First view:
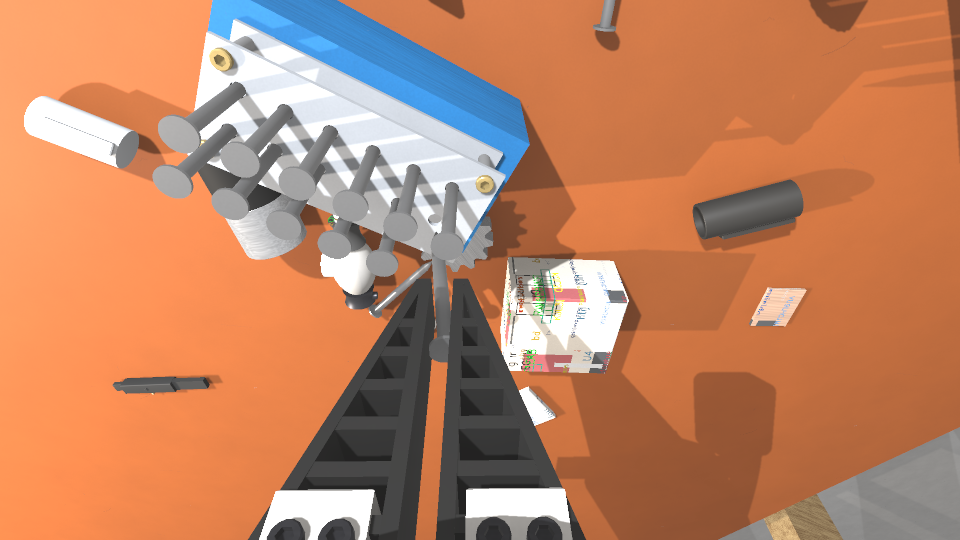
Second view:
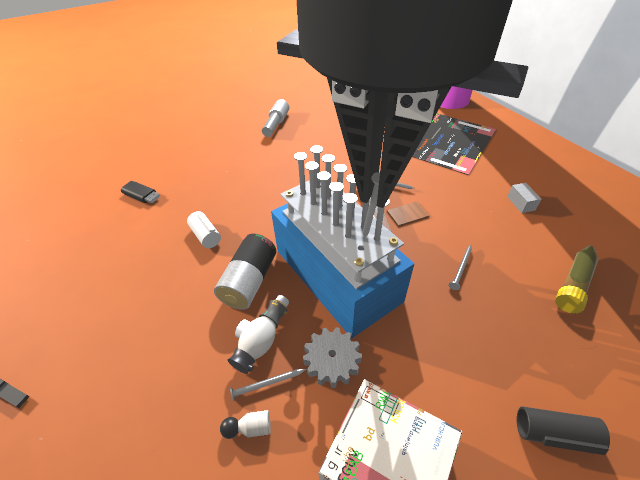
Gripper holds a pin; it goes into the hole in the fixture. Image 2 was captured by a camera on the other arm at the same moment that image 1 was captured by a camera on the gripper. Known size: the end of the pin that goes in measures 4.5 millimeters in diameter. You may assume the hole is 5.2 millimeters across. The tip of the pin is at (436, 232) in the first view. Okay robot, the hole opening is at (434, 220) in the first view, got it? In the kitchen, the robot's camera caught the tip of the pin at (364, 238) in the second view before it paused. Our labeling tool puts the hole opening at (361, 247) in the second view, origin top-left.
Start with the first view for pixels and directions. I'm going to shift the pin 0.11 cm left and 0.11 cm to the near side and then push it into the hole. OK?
Not yet. That move goes the wrong way. Tilt the pin's tail end 7° left, pivoting on its leading end. Move the pin 0.11 cm left and 0.11 cm to the far side. Then push it straight in.

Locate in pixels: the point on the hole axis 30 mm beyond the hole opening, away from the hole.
(428, 268)

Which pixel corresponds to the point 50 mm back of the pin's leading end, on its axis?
(445, 333)

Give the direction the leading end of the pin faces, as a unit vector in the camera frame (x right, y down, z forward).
[-0.12, -0.63, 0.77]

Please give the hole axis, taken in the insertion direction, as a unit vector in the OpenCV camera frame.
[-0.01, -0.61, 0.79]

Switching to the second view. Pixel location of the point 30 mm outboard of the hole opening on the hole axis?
(363, 218)

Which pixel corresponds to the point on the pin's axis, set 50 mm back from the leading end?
(377, 186)

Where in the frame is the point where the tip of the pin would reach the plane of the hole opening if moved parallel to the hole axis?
(363, 247)

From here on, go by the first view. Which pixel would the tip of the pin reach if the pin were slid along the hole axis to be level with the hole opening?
(438, 217)

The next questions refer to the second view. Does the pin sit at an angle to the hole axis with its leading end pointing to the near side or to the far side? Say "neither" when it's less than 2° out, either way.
Far side

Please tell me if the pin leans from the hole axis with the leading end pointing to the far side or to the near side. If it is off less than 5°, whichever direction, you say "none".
none
